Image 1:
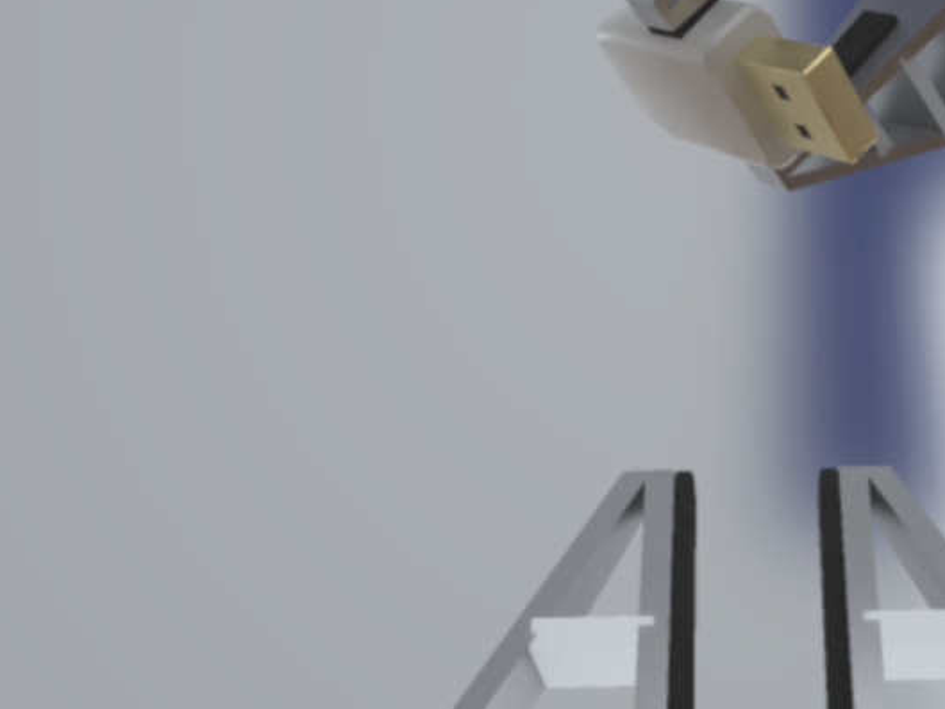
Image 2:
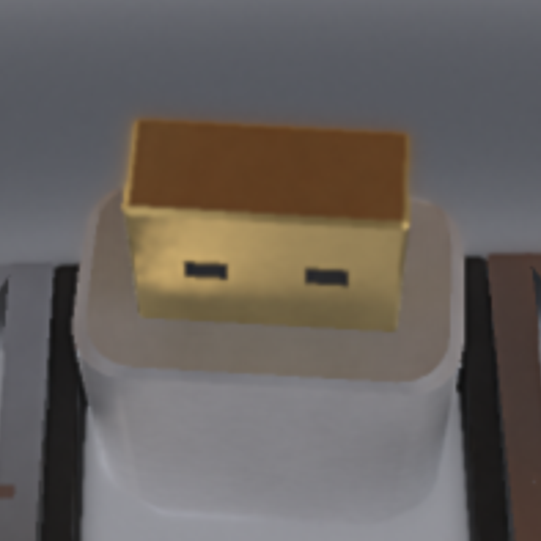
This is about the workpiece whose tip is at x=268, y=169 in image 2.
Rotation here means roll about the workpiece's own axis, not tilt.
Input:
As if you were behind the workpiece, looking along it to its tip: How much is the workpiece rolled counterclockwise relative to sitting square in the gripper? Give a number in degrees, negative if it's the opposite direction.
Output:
5

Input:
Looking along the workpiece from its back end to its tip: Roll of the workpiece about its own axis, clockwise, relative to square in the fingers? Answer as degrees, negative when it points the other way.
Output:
-5

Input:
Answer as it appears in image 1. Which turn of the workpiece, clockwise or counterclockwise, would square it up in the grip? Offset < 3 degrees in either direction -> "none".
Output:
Counterclockwise
